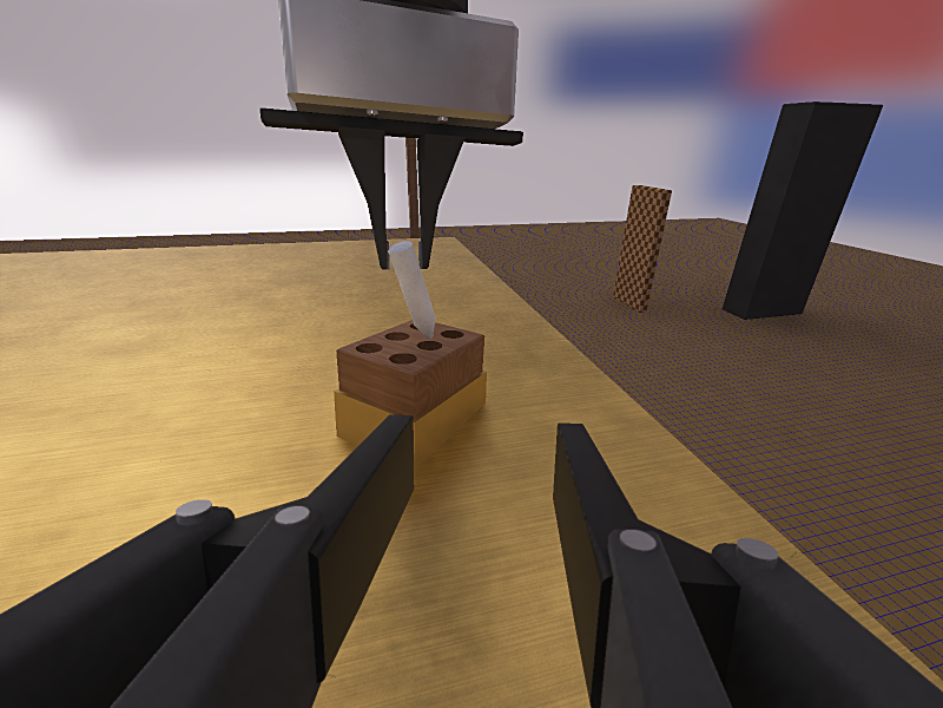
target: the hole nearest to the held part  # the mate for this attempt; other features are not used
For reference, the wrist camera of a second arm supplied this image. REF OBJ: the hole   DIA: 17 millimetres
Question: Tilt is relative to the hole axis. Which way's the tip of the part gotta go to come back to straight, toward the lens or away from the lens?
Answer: Toward
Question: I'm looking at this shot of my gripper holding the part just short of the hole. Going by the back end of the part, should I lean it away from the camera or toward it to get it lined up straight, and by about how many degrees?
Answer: Away from the camera, 13°
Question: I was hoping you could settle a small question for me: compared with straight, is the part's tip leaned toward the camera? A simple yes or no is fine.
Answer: No
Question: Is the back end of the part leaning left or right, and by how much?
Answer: Left, 16°
